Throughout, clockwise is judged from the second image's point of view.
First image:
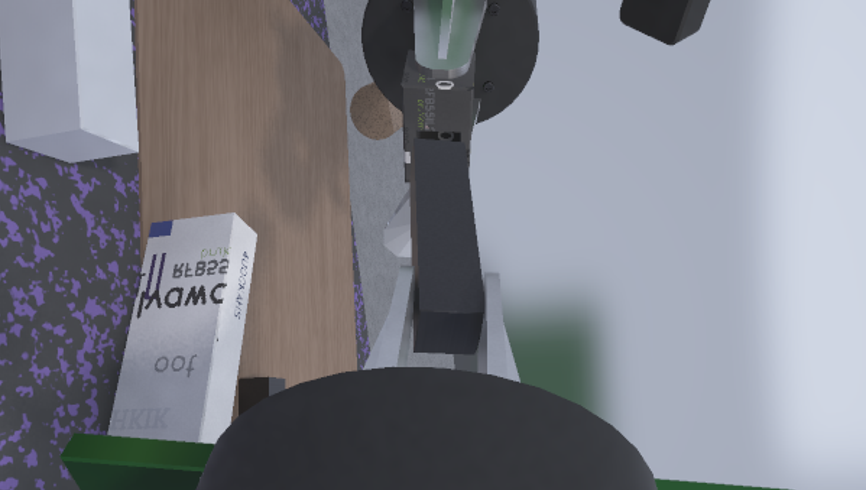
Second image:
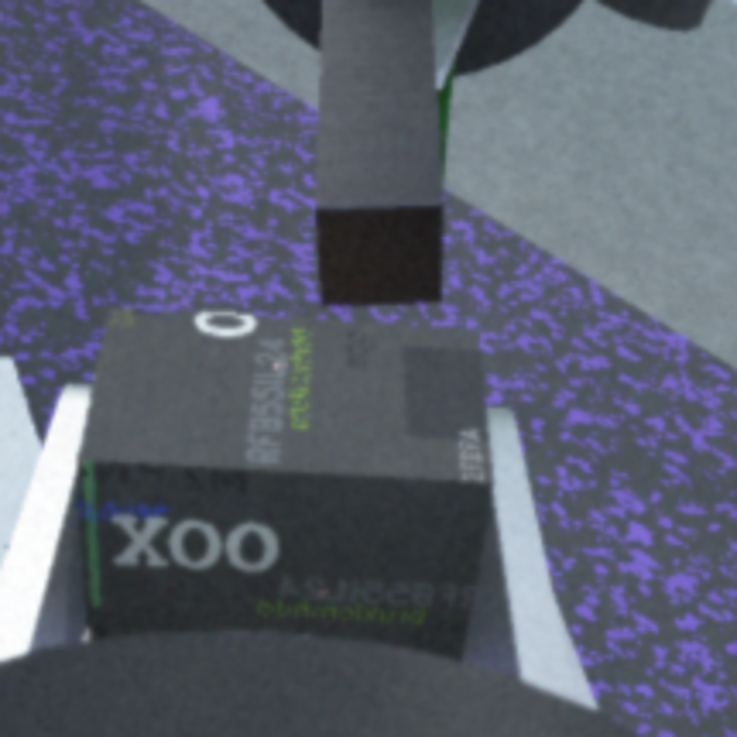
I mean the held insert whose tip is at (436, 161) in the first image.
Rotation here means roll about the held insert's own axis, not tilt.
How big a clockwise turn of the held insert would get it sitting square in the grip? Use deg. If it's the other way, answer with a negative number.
4
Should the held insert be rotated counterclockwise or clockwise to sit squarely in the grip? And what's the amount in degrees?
Clockwise, 4°
